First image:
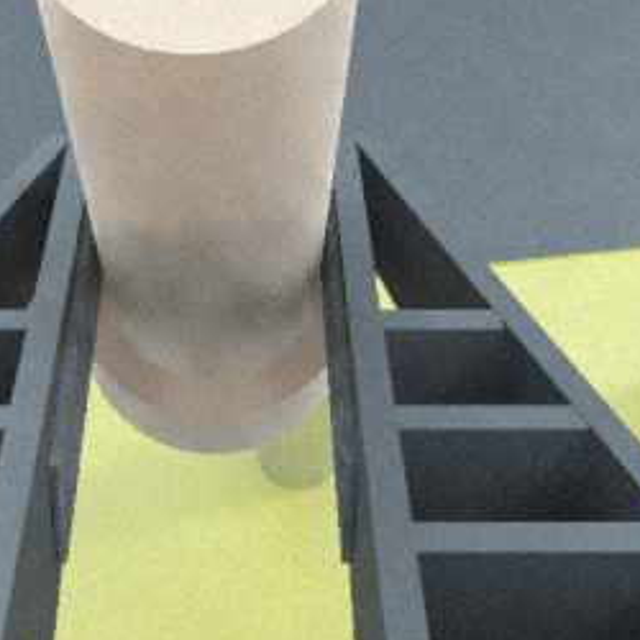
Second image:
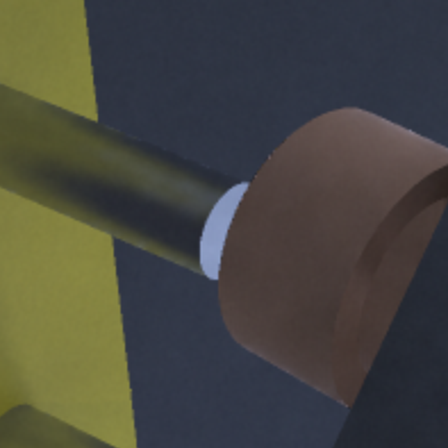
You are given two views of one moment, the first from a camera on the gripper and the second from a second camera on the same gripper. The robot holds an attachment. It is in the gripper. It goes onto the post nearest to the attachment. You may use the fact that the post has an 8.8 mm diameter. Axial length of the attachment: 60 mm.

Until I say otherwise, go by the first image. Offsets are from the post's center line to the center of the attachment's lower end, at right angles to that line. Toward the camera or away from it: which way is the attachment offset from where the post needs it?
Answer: Toward
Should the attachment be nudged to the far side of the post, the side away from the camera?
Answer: Yes
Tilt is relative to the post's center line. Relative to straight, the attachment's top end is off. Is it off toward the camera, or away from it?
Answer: toward
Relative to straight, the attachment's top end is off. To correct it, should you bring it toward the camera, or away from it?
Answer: away
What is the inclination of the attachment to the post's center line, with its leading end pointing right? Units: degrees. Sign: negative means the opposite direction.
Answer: -1
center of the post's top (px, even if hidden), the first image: (305, 318)
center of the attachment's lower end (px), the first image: (215, 325)
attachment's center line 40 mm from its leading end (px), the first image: (204, 101)
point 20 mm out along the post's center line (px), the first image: (312, 207)
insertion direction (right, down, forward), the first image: [0.01, 0.49, 0.87]
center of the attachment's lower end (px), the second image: (311, 231)
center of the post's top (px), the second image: (232, 231)
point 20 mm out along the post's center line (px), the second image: (433, 315)
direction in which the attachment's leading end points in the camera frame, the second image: [-0.81, -0.40, 0.42]
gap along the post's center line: 11.9 mm
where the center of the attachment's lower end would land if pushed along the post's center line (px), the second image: (187, 181)
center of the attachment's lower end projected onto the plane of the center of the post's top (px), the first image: (218, 383)
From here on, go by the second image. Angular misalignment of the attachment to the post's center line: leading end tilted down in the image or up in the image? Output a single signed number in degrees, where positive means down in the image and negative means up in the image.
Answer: -4
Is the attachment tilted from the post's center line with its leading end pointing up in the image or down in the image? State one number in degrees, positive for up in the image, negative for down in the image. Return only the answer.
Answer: 4
